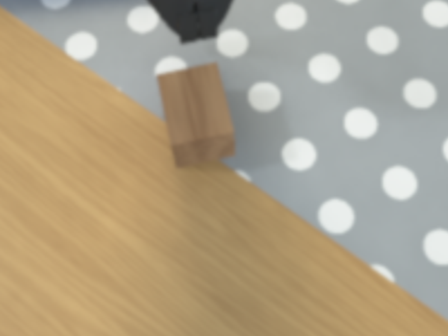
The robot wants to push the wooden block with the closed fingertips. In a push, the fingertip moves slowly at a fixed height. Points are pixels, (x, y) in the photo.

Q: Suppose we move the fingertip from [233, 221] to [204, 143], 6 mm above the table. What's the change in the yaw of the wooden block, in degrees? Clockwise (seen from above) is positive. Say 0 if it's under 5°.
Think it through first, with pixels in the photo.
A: In the photo, it goes mostly up.
The center of mass is at [196, 115]. Projected to the push's height, it's at [197, 123].
The push's line passes through the center of mass.
Pushing up, through the center of mass, slides it with almost no turn.
Answer: 0
